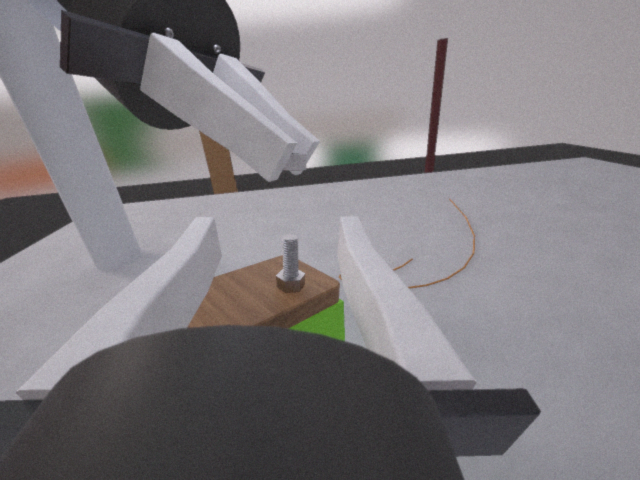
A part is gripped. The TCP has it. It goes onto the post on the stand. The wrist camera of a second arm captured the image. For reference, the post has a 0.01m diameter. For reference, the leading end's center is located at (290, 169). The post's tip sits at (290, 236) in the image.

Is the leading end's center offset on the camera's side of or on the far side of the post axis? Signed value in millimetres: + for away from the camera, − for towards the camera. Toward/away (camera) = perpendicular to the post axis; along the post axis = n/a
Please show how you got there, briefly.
Leading end at (290, 169), post at (290, 236)
Gap along the axis ≈ 39.4 mm
Pushed straight on, it lands at (290, 235)
Its miss has a component of 1.7 px away from the camera
Scale that way ≈ 0.58 px/mm
Offset = 1.7 / 0.58 = 2.9 mm
=> 2.9
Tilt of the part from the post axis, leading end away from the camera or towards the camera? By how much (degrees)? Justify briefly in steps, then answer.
If it were straight, the part would be seen about 82° from end-on
It's seen about 85° from end-on
Its tail end leans 85 - 82 = 3° away from the camera, so its leading end points towards the camera
=> Towards, 3°
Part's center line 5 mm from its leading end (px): (290, 160)
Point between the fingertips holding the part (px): (295, 160)
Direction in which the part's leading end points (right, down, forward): [-0.04, 0.94, 0.33]
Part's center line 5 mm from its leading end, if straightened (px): (290, 160)
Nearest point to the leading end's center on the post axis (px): (289, 170)
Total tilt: 3°
